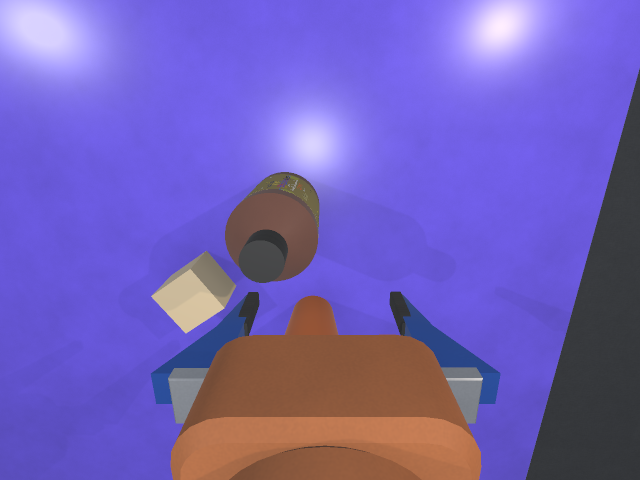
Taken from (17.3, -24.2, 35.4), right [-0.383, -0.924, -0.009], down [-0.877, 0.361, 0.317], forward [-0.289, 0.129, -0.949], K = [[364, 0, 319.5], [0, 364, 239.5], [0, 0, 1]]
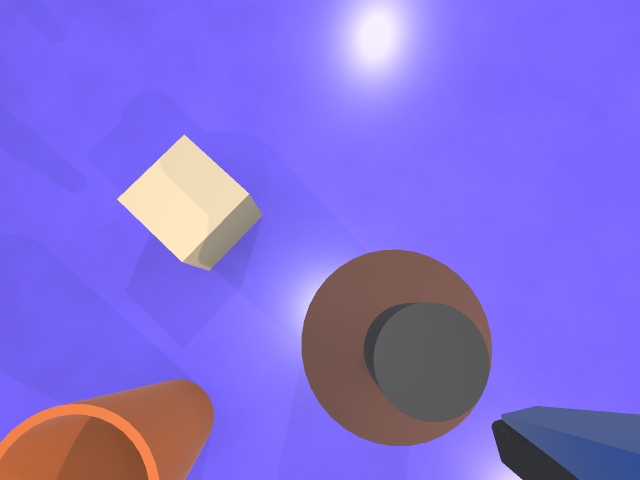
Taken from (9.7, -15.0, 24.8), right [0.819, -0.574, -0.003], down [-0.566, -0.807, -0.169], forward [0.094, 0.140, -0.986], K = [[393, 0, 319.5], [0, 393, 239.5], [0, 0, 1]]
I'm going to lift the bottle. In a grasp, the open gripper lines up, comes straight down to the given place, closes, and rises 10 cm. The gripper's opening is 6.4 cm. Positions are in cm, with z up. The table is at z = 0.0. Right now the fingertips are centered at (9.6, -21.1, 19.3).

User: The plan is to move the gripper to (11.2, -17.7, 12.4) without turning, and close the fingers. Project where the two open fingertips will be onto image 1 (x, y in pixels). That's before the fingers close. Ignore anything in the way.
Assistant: (220, 247) and (315, 247)

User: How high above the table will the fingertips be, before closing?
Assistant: 12.4 cm

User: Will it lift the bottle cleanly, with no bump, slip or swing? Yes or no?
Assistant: Yes

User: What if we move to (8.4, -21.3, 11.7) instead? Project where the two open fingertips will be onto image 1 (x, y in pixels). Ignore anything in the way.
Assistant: (287, 259) and (379, 259)

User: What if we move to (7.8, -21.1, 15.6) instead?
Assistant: (281, 293) and (388, 292)

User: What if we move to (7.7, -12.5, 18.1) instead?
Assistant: (141, 366) and (252, 366)

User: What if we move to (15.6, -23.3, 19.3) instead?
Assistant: (244, 166) and (391, 165)

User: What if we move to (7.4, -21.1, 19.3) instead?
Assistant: (277, 333) and (403, 333)

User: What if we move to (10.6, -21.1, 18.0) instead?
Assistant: (255, 269) and (378, 268)

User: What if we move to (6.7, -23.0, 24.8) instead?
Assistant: (315, 415) and (491, 415)

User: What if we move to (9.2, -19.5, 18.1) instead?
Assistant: (239, 302) and (359, 302)
